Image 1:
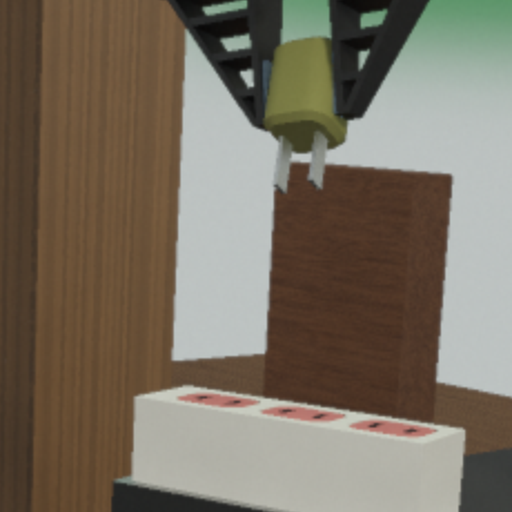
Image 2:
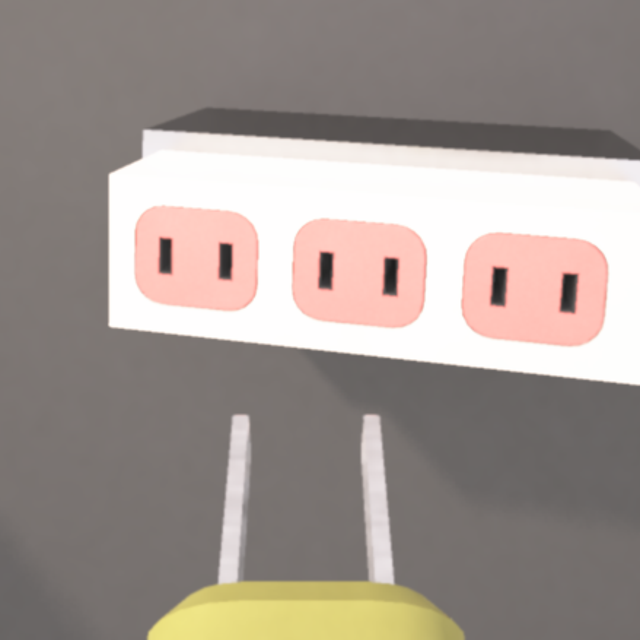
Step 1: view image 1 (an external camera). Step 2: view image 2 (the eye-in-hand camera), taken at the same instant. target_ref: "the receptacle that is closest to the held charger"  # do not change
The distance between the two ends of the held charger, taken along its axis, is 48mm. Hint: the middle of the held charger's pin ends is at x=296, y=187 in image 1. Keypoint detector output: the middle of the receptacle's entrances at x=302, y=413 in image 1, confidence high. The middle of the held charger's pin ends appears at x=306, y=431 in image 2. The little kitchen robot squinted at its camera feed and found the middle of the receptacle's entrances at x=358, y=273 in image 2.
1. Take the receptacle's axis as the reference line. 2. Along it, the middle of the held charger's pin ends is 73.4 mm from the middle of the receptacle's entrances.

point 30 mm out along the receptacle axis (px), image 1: x=308, y=323
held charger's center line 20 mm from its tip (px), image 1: x=304, y=131
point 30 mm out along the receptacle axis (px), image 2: x=337, y=335
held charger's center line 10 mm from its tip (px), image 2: x=306, y=533
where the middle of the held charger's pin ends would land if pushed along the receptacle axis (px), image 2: x=373, y=233
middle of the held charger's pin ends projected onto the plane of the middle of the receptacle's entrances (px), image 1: x=283, y=415
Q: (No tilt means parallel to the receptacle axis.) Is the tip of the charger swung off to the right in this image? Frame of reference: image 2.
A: No.
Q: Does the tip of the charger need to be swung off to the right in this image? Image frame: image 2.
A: Yes.
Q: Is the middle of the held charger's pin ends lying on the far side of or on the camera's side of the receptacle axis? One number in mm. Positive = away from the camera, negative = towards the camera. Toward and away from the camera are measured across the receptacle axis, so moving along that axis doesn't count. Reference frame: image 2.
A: -8.8
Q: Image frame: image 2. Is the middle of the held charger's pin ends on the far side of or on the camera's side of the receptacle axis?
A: camera's side
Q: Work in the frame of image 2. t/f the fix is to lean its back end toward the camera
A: true
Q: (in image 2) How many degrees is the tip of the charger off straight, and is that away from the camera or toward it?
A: 25°, toward the camera
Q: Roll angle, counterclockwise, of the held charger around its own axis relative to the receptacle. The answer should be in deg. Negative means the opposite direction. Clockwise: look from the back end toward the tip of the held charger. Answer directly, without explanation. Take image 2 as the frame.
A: -1
